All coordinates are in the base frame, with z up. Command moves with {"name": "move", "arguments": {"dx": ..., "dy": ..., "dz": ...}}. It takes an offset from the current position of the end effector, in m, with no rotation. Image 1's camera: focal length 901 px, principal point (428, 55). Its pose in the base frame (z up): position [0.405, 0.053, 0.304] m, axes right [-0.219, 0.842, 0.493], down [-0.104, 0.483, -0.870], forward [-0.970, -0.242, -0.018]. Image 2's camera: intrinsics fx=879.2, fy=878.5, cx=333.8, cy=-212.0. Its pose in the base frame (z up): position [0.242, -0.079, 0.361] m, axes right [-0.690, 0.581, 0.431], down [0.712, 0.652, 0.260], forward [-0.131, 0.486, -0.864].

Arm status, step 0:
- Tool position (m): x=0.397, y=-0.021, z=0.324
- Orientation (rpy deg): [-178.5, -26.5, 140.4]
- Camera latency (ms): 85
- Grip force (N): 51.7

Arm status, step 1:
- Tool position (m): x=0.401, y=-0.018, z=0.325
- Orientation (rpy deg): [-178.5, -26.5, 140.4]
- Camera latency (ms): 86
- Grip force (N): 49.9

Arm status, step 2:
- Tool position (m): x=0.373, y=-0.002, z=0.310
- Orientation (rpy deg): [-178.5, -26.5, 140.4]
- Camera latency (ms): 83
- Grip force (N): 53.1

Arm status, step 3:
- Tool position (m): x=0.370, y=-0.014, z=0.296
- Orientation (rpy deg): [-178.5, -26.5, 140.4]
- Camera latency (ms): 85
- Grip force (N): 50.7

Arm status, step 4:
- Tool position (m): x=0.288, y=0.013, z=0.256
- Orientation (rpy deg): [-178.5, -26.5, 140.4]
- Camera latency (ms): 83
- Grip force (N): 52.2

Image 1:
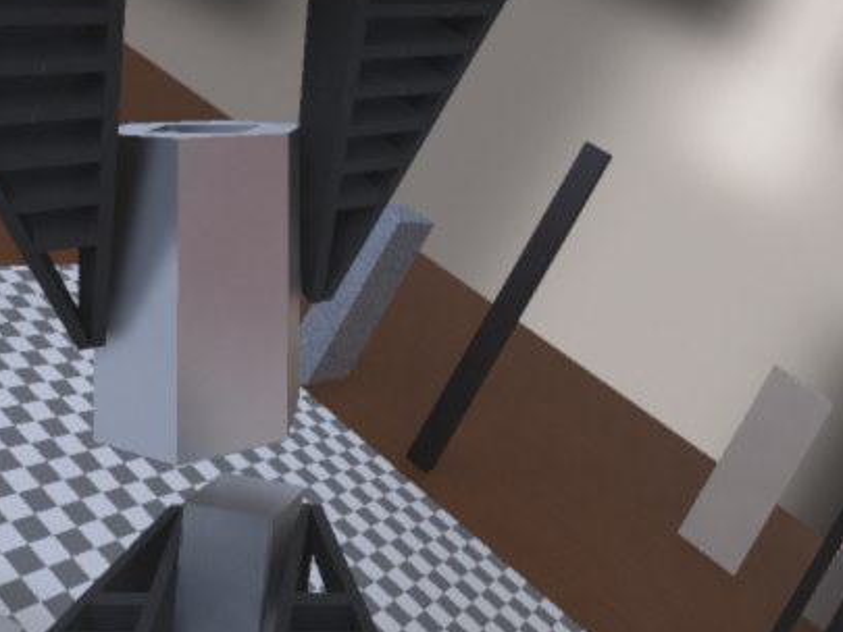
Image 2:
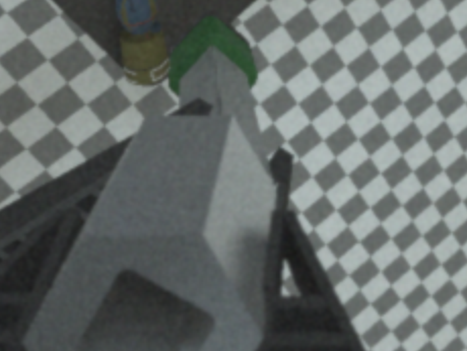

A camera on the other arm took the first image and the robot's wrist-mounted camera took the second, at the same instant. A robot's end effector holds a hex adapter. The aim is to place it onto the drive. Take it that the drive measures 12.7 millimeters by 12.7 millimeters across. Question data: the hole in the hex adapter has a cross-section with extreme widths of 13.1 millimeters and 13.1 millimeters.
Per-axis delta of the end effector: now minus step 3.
x=-0.082, y=0.027, z=-0.040
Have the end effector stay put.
{"name": "move", "arguments": {"dx": 0.000, "dy": 0.000, "dz": 0.000}}
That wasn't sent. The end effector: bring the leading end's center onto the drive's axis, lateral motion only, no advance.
{"name": "move", "arguments": {"dx": -0.002, "dy": 0.006, "dz": 0.003}}
